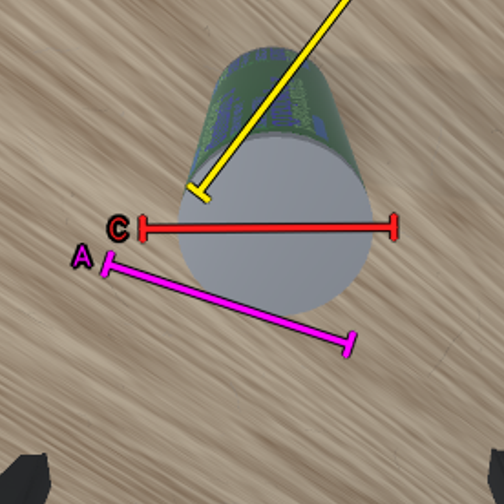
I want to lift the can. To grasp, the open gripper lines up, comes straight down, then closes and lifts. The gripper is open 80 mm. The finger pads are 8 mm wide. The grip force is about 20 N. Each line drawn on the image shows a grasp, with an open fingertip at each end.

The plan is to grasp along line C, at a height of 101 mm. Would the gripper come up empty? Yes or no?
No
